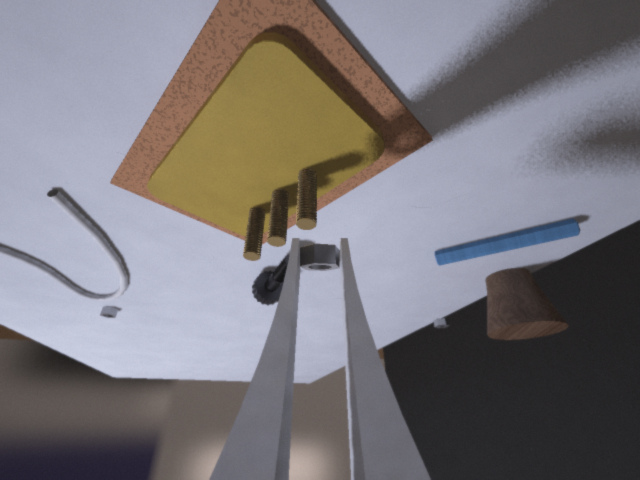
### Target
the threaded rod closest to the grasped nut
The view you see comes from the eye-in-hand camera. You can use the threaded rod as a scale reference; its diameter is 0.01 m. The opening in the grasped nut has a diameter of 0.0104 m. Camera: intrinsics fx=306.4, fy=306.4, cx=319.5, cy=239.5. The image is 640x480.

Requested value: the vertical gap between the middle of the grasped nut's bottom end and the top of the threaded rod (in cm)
1.2 cm

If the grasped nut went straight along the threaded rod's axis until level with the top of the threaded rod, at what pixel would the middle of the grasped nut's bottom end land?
x=320, y=226

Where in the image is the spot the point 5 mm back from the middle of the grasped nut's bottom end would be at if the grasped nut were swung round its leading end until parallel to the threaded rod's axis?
x=320, y=258

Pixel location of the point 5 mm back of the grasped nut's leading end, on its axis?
x=320, y=259

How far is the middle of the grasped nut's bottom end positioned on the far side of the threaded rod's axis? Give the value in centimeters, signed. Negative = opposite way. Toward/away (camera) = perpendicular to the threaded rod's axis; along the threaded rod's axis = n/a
0.1

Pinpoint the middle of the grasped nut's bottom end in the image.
x=320, y=248

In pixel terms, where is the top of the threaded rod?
x=306, y=224

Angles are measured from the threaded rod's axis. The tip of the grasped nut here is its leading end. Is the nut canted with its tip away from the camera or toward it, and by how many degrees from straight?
Tip toward the camera, 15°

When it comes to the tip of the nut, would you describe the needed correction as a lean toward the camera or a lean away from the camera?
Away
